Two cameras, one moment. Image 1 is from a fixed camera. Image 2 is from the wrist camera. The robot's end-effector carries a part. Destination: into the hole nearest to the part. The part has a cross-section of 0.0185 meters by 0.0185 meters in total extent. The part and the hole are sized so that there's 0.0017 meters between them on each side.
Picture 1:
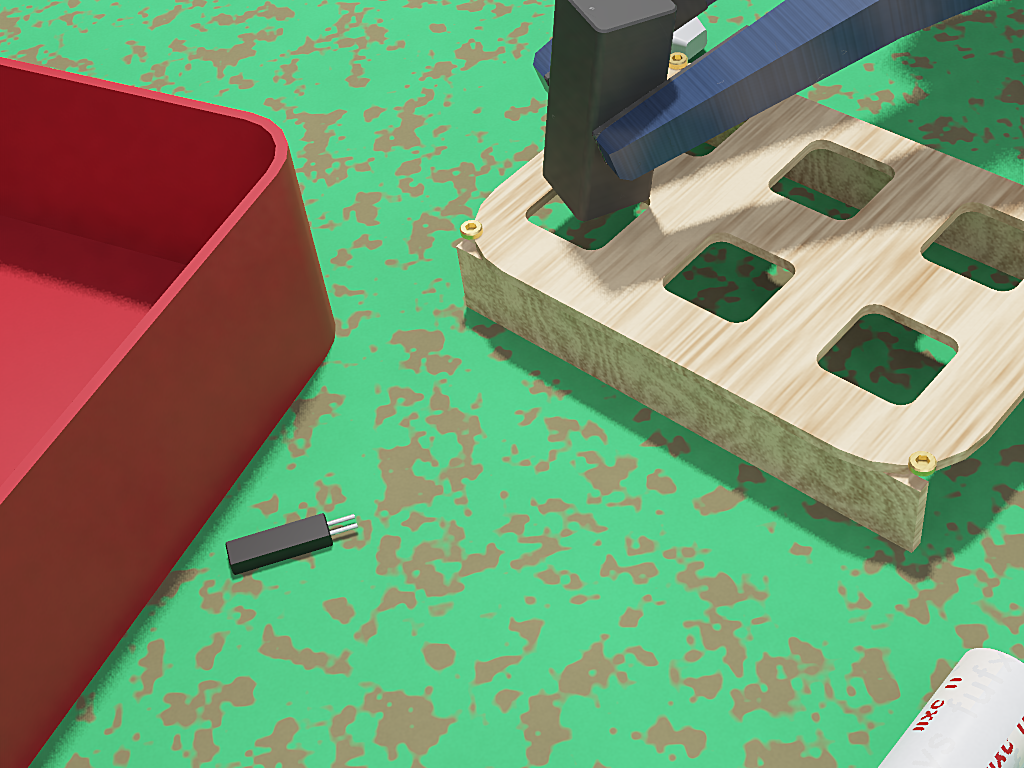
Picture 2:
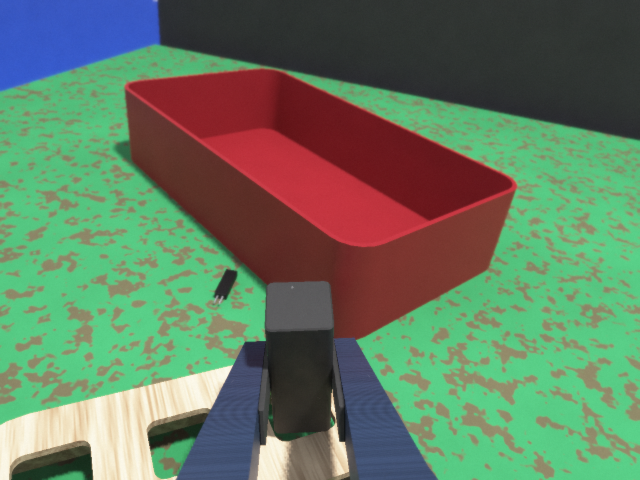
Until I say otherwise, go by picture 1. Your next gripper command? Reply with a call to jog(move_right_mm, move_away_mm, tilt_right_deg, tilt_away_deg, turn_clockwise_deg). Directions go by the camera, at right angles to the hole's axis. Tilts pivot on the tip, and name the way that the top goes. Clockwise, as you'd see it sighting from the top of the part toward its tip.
jog(-2.2, -2.2, -8, 3, -20)
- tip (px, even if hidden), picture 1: (595, 186)
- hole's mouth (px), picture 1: (587, 208)
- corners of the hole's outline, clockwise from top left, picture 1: (518, 216), (581, 164), (657, 199), (594, 254)
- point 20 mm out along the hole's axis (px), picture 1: (581, 136)
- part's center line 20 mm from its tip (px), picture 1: (603, 115)
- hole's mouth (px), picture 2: (297, 409)
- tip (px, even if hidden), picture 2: (301, 408)
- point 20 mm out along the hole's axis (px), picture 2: (302, 368)
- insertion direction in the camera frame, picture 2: [-0.11, 0.84, 0.54]
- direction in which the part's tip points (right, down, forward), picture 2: [-0.01, 0.77, 0.63]
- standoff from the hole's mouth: 4 mm
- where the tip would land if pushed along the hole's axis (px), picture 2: (300, 416)
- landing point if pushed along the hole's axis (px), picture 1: (596, 200)
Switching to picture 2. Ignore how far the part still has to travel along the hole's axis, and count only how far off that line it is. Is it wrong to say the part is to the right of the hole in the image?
No
